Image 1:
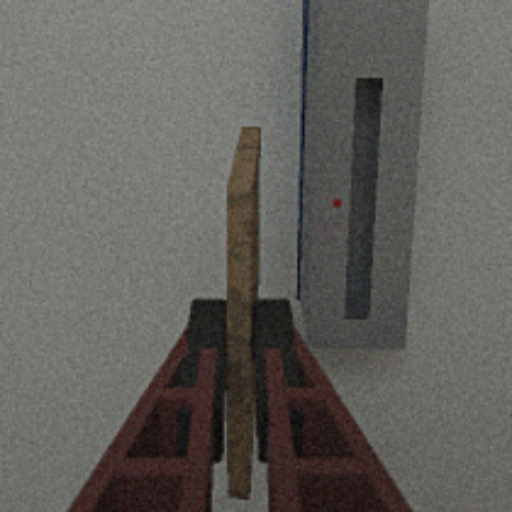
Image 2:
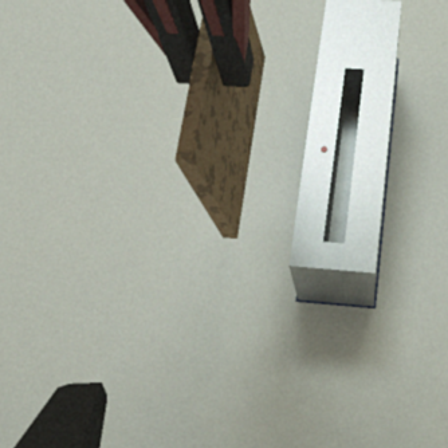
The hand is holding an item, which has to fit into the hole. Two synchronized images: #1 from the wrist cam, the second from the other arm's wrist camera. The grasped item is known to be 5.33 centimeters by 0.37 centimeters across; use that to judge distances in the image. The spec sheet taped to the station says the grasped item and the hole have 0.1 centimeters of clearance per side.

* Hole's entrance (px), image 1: [362, 203]
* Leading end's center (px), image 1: [250, 252]
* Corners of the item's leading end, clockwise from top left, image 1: [241, 126], [260, 126], [258, 368], [241, 367]
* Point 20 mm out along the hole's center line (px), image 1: [381, 237]
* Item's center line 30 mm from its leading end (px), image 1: [241, 331]
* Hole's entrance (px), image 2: [344, 151]
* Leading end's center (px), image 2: [245, 143]
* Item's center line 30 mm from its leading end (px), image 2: [212, 65]
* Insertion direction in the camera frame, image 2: [0.04, 0.32, 0.95]
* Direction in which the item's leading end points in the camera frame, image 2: [0.10, 0.30, 0.95]
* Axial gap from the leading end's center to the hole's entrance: 11.0 mm
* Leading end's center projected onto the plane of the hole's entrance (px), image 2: [252, 167]
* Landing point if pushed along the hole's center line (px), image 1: [249, 232]

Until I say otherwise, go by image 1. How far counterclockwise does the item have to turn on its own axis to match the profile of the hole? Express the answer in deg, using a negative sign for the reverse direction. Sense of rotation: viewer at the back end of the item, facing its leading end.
-1

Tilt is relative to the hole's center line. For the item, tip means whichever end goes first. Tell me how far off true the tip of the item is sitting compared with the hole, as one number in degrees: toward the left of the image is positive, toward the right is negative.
-4°

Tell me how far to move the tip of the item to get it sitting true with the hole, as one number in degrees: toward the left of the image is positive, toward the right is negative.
4°
